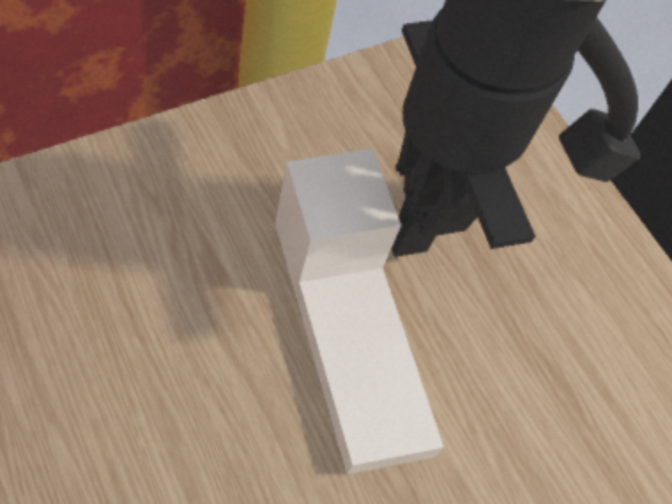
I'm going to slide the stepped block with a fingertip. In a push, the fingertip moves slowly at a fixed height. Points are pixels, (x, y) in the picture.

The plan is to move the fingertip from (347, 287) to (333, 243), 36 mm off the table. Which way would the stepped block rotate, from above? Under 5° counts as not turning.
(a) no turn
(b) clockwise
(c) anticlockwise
a
